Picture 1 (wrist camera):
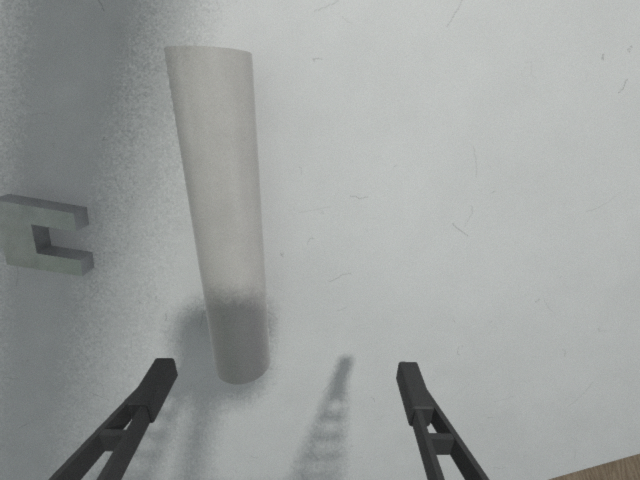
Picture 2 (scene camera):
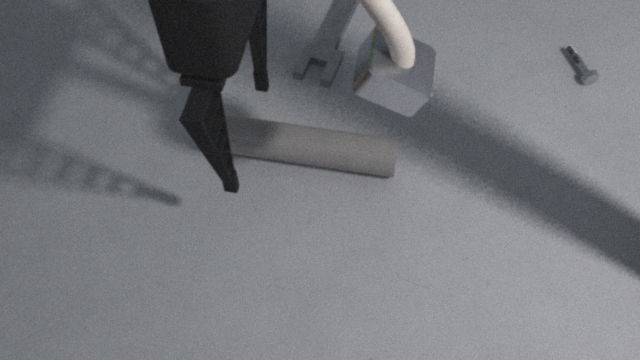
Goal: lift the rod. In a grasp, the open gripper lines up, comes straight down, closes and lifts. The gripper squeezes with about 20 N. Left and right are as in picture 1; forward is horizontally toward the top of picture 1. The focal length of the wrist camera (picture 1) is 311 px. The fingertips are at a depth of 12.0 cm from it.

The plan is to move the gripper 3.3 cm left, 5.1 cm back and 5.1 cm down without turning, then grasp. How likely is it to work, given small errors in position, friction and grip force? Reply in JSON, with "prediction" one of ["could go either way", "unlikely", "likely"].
{"prediction": "unlikely"}

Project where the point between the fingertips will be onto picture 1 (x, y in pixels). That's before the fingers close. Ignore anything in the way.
(243, 364)

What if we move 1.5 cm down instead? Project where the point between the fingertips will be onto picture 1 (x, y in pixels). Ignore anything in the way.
(290, 341)

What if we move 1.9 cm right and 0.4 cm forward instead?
(335, 361)
